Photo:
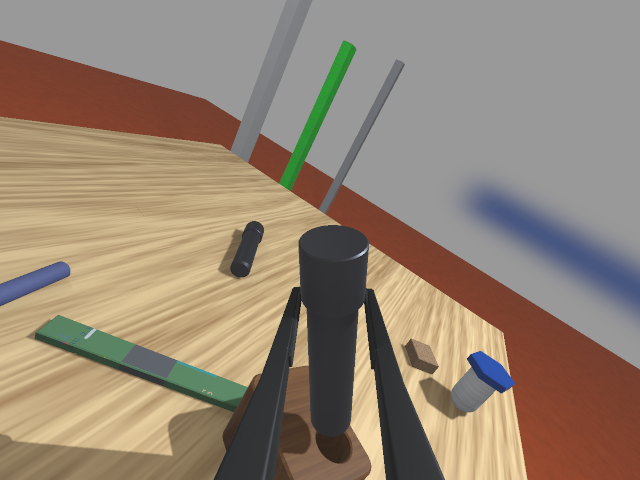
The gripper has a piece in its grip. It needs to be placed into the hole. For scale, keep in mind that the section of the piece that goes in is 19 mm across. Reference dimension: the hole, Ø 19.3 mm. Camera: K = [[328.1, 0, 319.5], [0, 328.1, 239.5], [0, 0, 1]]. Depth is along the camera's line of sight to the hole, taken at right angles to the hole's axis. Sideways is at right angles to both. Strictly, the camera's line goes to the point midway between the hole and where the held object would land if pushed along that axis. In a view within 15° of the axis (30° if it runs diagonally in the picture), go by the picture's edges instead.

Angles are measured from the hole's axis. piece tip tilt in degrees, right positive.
18
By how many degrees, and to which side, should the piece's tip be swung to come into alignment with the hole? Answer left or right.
18 degrees, left
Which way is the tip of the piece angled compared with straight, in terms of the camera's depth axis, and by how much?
Away from the camera, 21°
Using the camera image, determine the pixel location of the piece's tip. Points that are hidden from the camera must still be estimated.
[330, 418]
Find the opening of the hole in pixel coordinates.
[333, 441]
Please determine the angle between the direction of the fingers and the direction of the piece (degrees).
90
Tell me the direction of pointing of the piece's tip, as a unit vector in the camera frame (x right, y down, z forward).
[0.01, 0.86, 0.50]
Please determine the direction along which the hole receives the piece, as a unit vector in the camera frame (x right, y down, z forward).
[-0.44, 0.82, 0.37]
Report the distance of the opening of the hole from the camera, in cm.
18.8 cm
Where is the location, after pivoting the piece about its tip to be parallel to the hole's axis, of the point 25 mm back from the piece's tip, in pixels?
[356, 383]
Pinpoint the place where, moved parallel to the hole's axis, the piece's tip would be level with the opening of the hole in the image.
[318, 435]
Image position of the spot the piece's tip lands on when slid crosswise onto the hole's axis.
[347, 424]
